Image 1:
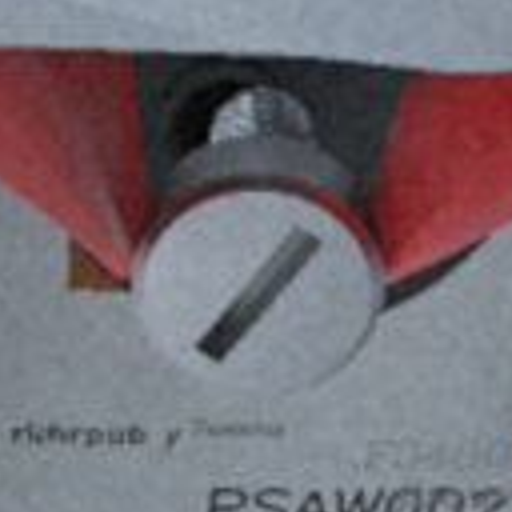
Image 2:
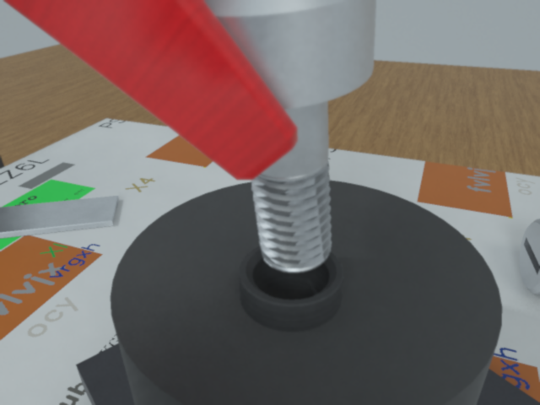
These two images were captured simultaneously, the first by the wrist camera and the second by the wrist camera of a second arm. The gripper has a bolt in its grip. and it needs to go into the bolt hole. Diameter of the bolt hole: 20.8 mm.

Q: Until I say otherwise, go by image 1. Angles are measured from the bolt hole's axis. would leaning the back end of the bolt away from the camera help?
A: yes

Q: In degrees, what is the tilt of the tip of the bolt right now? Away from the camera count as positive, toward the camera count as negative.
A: +5°

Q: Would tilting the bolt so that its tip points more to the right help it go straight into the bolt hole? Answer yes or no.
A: no

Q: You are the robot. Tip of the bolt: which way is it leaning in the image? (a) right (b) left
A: a

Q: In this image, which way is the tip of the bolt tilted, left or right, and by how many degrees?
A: Right, 7 degrees

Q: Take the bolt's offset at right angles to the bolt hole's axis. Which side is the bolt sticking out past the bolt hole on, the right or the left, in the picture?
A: right
